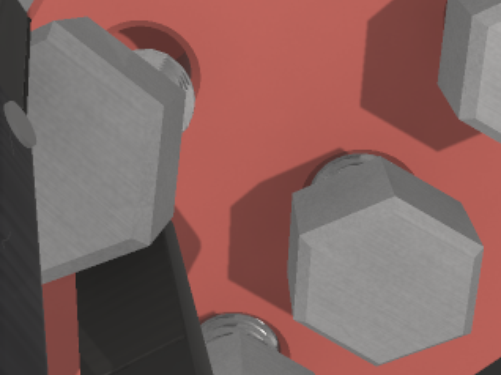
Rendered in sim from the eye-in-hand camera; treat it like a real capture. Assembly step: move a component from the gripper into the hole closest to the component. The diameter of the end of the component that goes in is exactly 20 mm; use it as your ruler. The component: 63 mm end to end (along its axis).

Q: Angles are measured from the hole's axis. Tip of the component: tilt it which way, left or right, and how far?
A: 12° to the left

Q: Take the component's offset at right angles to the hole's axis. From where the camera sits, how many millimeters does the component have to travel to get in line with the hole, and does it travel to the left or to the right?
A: 2.1 mm, to the left

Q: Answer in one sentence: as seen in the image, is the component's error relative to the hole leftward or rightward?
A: Its error is rightward.

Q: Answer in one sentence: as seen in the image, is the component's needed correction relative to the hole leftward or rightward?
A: Its needed correction is leftward.

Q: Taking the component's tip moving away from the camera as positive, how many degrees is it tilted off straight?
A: 14°

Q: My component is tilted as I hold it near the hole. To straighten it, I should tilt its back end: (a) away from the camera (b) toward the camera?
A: a

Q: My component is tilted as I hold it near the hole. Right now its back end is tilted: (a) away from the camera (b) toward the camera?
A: b
